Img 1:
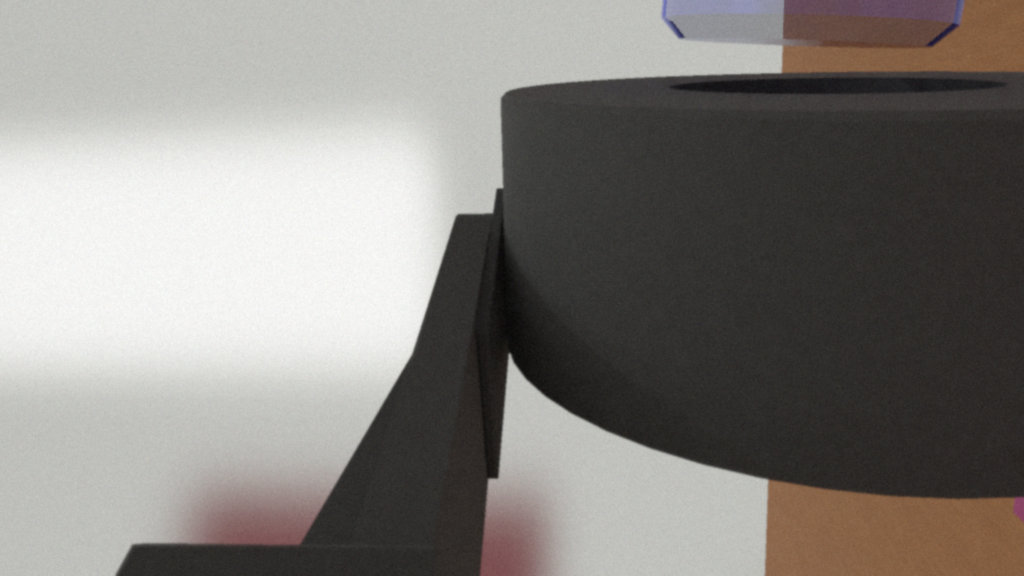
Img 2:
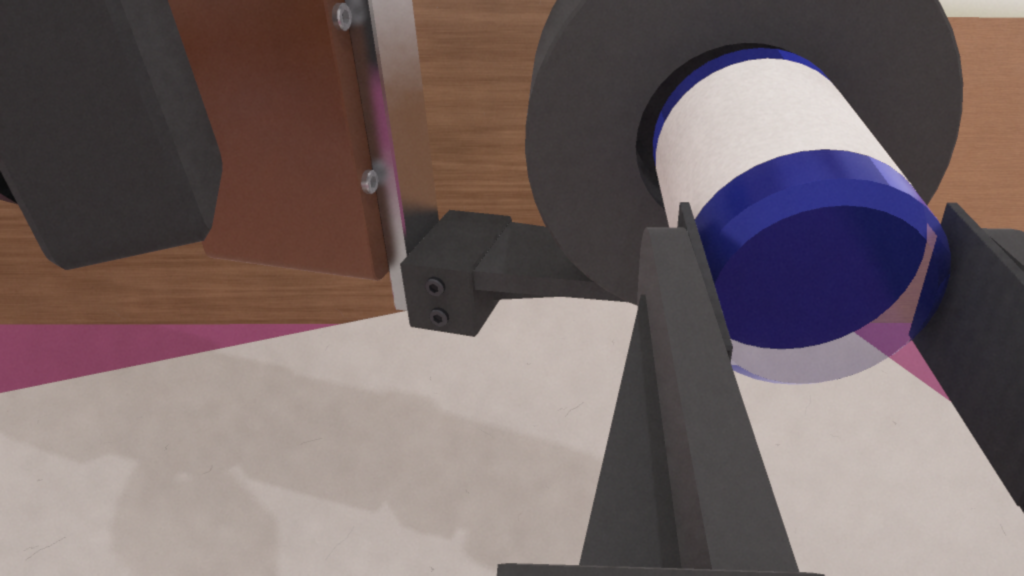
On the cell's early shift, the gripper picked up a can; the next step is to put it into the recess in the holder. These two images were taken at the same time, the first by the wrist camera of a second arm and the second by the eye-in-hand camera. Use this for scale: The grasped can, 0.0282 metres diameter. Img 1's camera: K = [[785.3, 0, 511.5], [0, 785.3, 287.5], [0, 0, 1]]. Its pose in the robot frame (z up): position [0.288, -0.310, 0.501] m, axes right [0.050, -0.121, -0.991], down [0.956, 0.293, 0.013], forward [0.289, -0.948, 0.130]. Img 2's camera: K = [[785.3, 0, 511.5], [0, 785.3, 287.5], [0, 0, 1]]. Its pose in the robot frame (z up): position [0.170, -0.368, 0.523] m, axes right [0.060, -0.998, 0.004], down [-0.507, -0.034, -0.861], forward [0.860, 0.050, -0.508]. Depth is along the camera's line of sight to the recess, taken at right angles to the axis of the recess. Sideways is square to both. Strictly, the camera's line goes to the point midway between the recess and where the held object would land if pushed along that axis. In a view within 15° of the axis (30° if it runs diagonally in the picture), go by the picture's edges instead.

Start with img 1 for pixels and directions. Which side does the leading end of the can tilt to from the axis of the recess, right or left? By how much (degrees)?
left, 3°
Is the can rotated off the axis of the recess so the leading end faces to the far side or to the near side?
near side
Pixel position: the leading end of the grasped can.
(799, 43)
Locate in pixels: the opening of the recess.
(827, 84)
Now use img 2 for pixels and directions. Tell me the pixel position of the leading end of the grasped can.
(743, 133)
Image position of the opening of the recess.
(735, 142)
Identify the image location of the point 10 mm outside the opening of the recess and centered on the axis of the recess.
(747, 167)
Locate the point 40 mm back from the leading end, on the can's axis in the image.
(812, 282)
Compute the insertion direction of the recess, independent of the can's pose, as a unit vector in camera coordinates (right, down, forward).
[0.06, -0.53, 0.85]
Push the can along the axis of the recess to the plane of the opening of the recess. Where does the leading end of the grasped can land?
(738, 124)
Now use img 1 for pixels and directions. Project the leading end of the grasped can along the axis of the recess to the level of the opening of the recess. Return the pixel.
(796, 85)
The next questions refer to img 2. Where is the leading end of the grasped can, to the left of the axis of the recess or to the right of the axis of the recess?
right
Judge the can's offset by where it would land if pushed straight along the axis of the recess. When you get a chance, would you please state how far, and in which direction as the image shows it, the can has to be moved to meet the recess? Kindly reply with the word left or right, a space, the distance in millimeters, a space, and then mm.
left 1.7 mm
